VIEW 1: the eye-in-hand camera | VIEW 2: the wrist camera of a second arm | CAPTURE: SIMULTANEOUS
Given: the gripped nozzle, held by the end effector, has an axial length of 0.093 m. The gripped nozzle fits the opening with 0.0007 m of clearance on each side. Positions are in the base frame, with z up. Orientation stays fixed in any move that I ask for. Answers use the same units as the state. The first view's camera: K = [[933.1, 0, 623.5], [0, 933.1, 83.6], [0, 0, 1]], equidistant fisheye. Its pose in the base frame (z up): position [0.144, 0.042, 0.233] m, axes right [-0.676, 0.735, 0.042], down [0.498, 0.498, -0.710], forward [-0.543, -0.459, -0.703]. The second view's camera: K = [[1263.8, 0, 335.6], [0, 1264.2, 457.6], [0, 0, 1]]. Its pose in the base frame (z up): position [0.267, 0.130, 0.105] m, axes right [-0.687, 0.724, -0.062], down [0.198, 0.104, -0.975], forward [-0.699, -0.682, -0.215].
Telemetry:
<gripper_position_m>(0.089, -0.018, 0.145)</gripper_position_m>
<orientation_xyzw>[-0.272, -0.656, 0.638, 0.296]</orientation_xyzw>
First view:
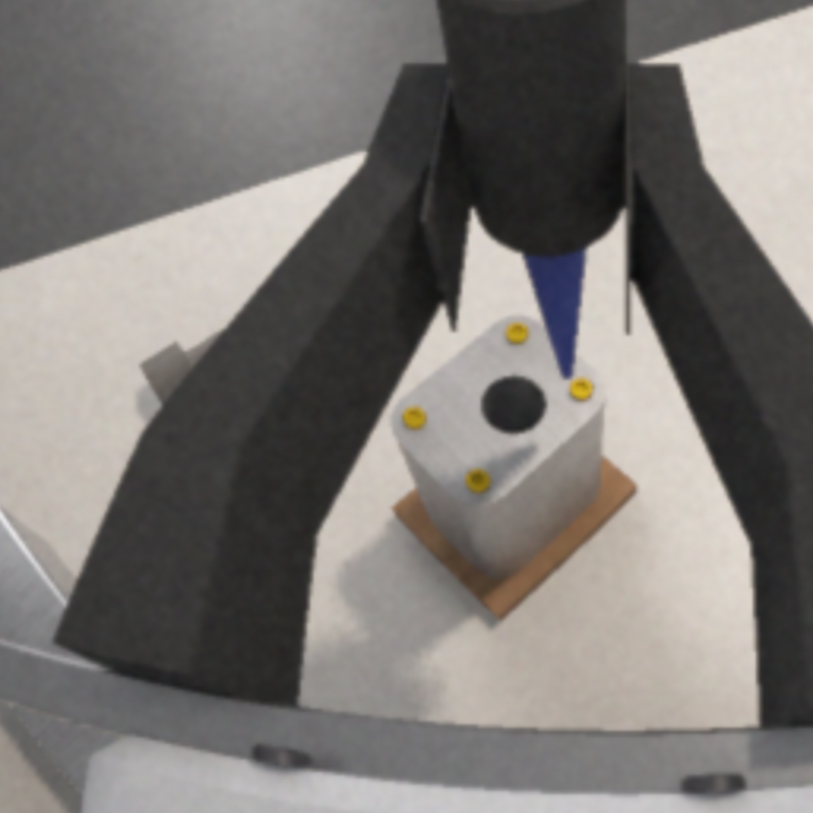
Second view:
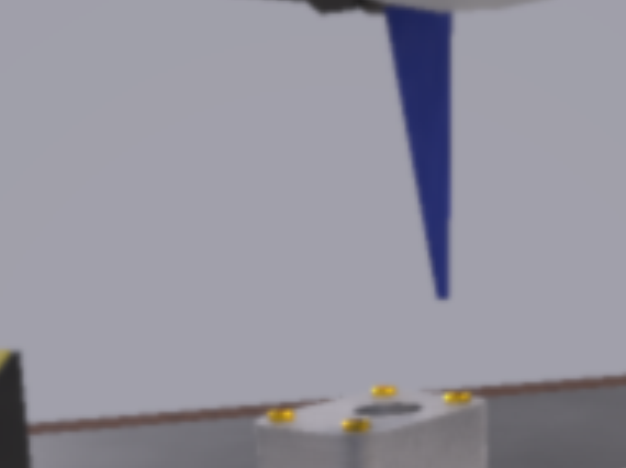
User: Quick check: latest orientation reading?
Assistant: [-0.272, -0.656, 0.638, 0.296]

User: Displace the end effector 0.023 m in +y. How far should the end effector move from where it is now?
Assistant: (0.000, 0.023, 0.000)
